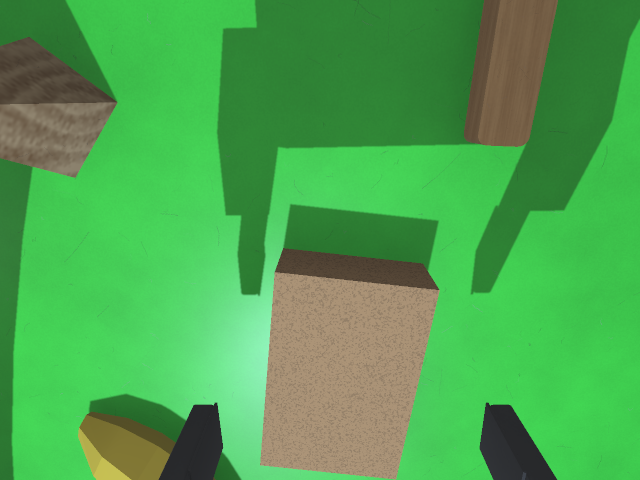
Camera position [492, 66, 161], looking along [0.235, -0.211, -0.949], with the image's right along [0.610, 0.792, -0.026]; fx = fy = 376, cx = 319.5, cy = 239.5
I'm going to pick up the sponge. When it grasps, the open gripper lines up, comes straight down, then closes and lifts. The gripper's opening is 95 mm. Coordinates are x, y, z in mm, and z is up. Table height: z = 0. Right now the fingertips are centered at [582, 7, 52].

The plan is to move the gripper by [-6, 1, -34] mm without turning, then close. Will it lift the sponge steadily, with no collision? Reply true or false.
true

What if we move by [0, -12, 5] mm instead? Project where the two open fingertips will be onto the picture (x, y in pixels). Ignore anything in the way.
[191, 452] and [457, 454]
